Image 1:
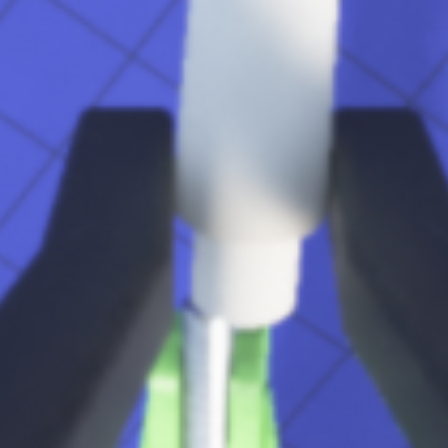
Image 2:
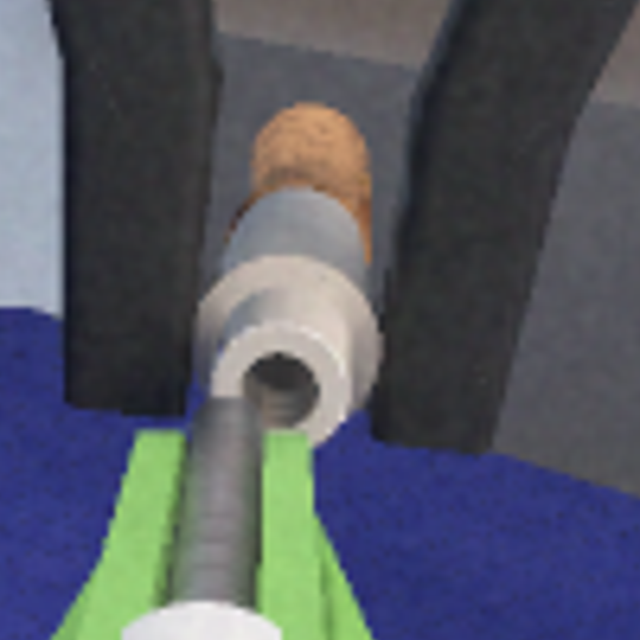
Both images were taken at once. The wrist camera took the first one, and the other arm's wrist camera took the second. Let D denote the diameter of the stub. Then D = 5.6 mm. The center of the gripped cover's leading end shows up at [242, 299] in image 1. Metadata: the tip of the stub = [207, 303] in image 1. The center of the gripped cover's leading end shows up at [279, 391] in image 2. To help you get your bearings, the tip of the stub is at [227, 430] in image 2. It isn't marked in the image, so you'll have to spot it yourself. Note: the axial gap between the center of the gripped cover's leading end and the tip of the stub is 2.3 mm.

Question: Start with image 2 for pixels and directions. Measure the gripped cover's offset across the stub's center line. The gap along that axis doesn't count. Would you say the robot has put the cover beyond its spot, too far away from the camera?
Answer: No
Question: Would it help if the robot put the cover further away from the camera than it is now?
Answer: Yes
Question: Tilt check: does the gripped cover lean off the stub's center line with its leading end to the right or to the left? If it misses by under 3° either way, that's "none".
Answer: none
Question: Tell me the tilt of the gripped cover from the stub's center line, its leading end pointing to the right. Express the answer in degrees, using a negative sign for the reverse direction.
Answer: -2
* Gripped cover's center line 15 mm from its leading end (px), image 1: [251, 169]
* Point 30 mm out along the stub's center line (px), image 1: [211, 36]
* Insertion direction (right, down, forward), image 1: [0.00, 0.88, 0.47]
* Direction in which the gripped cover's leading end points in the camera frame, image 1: [-0.04, 0.88, 0.48]
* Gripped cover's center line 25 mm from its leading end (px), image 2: [290, 303]
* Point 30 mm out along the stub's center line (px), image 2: [237, 321]
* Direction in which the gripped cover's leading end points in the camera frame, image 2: [-0.04, 0.37, -0.93]
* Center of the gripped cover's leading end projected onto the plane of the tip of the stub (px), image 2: [279, 401]
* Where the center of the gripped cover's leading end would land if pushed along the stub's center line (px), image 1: [241, 317]
